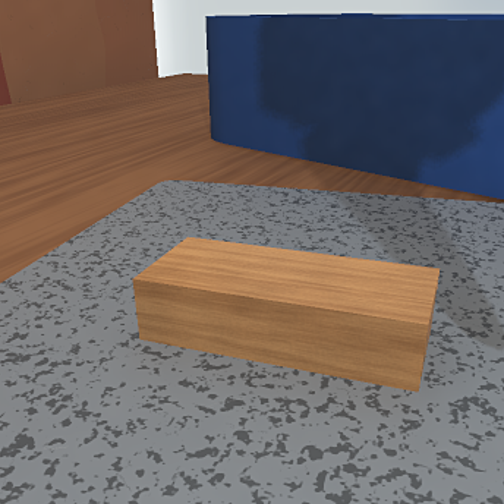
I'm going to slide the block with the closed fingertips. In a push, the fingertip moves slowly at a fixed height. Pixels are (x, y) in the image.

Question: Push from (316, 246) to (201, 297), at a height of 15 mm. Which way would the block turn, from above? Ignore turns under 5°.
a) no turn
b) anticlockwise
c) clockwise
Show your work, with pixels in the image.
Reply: In the image, it goes mostly left.
The center of mass is at (288, 304). Projected to the push's height, it's at (288, 288).
The push's line passes above the center of mass.
Pushing left, above the center of mass, turns it counterclockwise.
Answer: b
